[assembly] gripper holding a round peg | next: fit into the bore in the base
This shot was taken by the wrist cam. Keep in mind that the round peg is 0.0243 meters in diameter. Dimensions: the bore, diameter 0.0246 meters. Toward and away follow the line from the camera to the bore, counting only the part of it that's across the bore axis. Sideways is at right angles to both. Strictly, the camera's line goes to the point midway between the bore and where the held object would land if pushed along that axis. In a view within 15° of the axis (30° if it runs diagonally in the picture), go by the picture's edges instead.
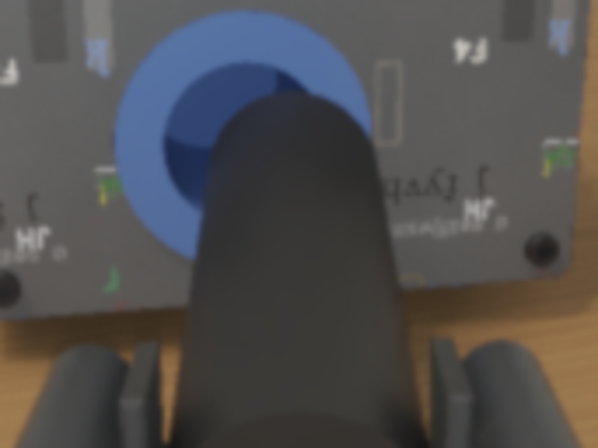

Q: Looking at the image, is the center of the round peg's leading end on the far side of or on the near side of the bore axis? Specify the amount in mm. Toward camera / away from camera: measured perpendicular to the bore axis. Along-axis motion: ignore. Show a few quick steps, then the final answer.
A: Leading end at (293, 175), bore at (245, 144)
Gap along the axis ≈ 12.0 mm
Pushed straight in, it lands at (278, 151)
Its miss has a component of 23.3 px to the far side
Scale that way ≈ 6.47 px/mm
Offset = 23.3 / 6.47 = 3.6 mm
Answer: far side, 3.6 mm
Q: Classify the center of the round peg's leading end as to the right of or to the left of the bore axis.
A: right
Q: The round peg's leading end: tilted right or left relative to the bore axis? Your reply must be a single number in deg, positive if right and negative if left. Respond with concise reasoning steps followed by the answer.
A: Leading end at (293, 175)
50 mm back along its center line: (295, 308)
If it were straight, that would be at (374, 304)
The difference has a component of 70.2 px left
At about 8.78 px/mm, that's 70.2 / 8.78 = 8.0 mm
Its rear end leans asin(8.0 / 50) = 9° that way, so its leading end points right
Answer: 9
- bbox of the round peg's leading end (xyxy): [208, 91, 377, 255]
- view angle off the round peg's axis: 17 deg
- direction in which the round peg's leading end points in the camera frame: [-0.03, -0.46, 0.89]
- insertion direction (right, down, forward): [-0.21, -0.45, 0.87]
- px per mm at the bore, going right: 6.7
